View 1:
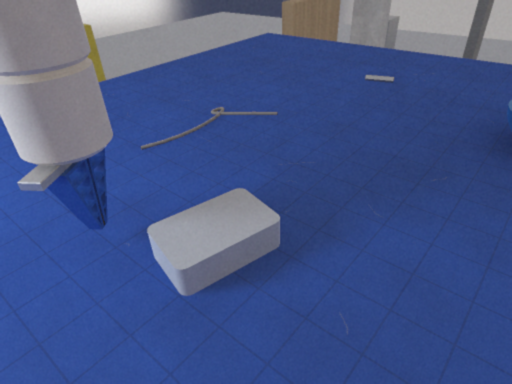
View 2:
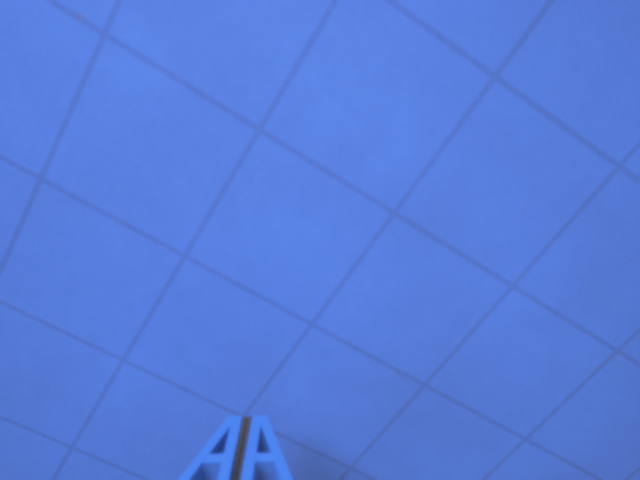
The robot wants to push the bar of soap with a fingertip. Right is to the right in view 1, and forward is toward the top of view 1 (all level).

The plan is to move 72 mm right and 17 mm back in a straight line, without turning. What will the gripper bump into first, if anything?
The bar of soap
